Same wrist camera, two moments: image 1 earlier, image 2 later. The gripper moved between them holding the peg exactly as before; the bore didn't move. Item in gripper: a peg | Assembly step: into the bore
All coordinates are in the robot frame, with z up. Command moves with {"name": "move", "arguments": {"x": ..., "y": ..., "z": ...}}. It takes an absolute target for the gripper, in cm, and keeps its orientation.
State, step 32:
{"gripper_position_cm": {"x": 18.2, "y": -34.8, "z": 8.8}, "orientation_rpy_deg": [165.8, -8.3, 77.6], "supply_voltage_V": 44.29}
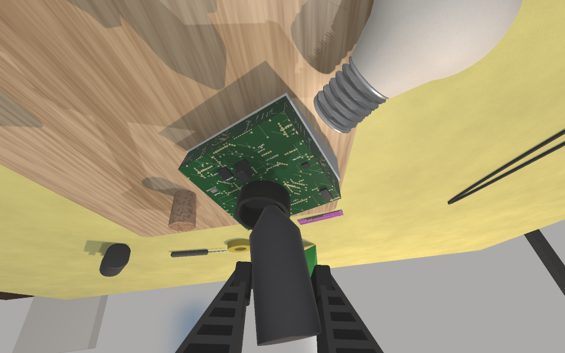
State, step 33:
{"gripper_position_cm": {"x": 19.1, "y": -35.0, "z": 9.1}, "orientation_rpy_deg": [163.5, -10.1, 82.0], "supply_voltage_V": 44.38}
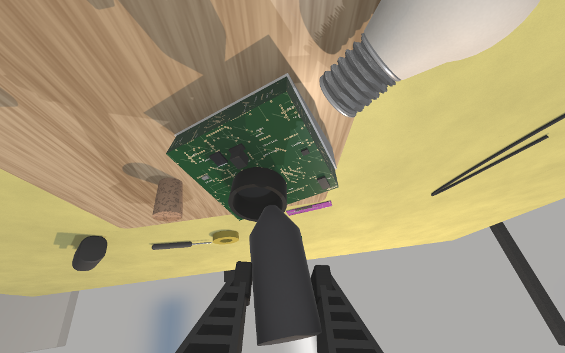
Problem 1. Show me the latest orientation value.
[163.5, -10.1, 82.0]
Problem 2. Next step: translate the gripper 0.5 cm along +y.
{"name": "move", "arguments": {"x": 19.1, "y": -34.5, "z": 9.1}}
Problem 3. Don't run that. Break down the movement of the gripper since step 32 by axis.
{"x": 0.9, "y": -0.2, "z": 0.3}
